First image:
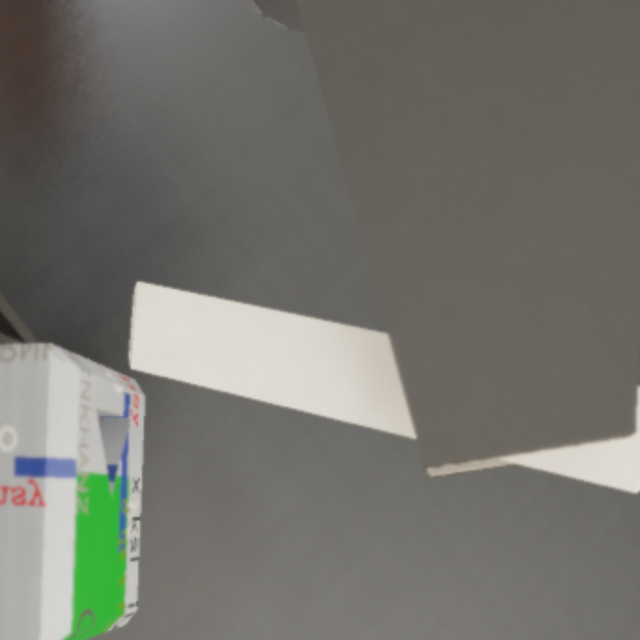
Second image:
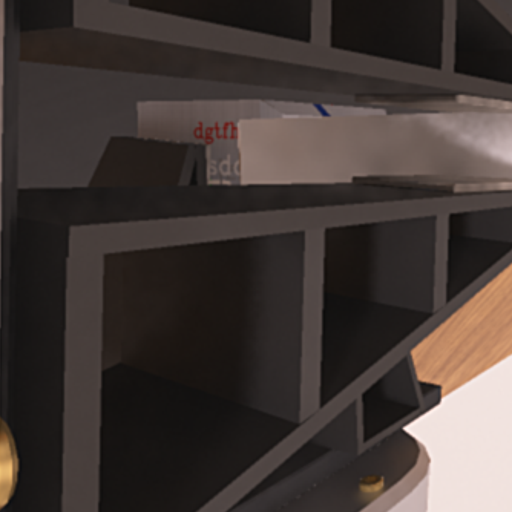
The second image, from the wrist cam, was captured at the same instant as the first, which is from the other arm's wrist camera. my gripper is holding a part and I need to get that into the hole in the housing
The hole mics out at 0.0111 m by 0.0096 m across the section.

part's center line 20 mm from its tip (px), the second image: (373, 150)
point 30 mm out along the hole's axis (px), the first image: (385, 443)

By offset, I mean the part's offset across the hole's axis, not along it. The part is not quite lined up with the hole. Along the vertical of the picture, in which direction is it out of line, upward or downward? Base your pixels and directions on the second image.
Upward

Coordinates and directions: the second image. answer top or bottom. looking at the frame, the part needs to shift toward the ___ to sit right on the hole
bottom

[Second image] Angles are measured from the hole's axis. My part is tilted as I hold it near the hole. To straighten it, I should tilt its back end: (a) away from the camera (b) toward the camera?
b

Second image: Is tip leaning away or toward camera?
toward
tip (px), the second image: (248, 153)
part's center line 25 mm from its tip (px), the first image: (349, 365)
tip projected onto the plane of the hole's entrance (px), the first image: (129, 318)

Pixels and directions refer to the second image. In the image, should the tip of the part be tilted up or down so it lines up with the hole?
up

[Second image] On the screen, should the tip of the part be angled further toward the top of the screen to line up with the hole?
Yes
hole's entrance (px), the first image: (114, 441)
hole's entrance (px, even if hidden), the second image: (313, 171)

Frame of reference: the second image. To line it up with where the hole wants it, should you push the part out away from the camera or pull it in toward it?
Push out

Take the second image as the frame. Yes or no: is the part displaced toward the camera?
Yes
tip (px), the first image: (139, 318)

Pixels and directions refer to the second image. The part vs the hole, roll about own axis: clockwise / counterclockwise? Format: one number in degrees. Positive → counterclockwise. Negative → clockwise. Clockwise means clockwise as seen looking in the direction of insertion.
-1
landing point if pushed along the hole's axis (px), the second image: (242, 153)

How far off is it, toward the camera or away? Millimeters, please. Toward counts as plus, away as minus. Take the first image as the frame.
-5.7 mm

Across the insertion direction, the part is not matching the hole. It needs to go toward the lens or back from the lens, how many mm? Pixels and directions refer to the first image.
Toward the lens, 5.7 mm.

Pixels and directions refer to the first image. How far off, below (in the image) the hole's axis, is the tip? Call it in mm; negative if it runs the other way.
-14.2

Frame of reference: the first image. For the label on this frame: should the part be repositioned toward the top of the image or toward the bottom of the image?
Bottom
